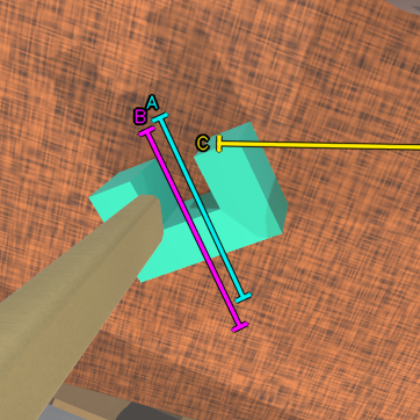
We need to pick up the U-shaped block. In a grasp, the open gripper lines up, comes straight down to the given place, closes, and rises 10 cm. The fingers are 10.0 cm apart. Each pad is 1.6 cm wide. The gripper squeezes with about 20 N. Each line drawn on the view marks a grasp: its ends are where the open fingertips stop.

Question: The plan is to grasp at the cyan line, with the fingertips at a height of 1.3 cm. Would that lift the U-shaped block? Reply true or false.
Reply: true
